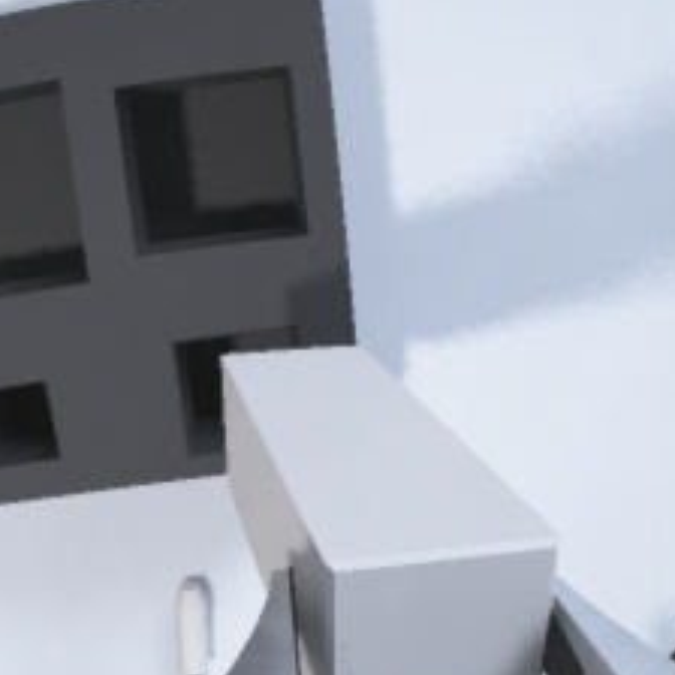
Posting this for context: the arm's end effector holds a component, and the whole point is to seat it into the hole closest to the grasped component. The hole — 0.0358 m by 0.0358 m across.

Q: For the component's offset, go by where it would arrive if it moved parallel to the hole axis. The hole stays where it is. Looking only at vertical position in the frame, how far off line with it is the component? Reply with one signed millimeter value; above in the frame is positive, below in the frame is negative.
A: +4 mm

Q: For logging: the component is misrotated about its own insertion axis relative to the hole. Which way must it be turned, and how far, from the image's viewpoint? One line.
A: counterclockwise 4 degrees

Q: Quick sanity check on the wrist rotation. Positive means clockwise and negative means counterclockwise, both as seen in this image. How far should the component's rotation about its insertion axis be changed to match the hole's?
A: -4°

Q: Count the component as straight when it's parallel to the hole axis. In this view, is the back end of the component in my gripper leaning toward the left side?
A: No

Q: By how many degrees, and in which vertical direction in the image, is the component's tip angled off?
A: 2° up

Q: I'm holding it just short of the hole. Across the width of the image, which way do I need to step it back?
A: To the left.

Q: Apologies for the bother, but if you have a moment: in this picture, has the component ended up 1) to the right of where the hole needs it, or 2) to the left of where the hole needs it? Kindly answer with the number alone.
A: 1

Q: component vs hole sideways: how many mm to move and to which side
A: 13 mm, left
